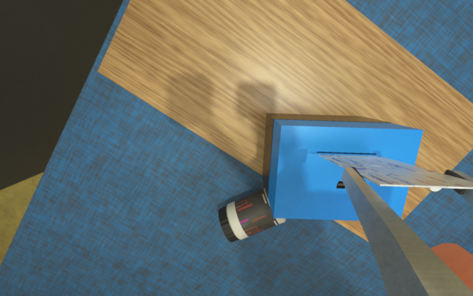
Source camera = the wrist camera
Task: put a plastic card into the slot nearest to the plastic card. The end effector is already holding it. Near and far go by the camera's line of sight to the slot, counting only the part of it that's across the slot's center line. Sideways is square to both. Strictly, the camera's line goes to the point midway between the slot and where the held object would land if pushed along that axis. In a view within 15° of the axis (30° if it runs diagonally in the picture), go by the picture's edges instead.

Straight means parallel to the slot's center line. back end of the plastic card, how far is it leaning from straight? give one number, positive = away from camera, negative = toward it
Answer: -4°

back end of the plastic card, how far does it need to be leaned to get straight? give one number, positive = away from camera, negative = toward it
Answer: +4°

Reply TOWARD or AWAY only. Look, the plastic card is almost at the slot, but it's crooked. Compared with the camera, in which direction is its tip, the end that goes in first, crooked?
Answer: AWAY

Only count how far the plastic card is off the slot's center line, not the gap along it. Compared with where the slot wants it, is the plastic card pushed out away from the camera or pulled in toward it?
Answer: Pulled in

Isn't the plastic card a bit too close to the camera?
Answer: Yes

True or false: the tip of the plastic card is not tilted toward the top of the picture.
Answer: True
